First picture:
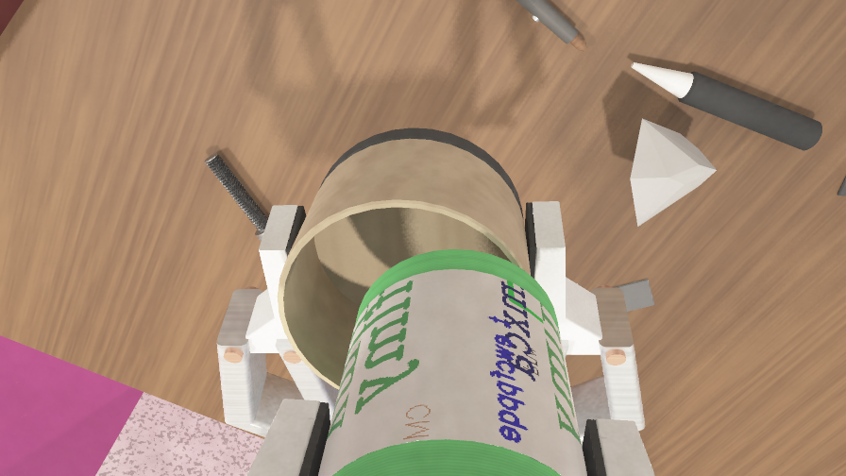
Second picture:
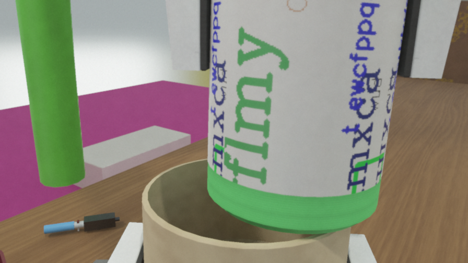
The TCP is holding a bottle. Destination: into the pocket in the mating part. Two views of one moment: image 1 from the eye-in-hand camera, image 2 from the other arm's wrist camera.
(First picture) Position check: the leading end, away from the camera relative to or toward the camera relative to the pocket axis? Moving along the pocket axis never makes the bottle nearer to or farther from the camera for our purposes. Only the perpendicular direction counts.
away

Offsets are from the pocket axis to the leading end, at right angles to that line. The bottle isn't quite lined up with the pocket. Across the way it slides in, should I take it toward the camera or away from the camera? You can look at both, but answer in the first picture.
toward
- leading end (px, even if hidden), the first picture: [456, 329]
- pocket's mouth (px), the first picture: [404, 315]
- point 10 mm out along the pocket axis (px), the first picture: [399, 349]
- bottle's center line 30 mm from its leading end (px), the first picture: [453, 449]
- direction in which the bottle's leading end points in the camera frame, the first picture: [0.06, -0.49, 0.87]
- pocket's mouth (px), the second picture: [246, 189]
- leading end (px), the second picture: [289, 195]
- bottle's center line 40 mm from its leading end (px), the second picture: [303, 18]
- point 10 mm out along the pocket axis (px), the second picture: [248, 150]
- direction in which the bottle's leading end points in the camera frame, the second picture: [-0.04, 0.97, 0.24]
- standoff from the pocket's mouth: 0.3 mm
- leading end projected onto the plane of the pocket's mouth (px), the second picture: [289, 196]
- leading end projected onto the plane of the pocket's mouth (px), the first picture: [456, 327]
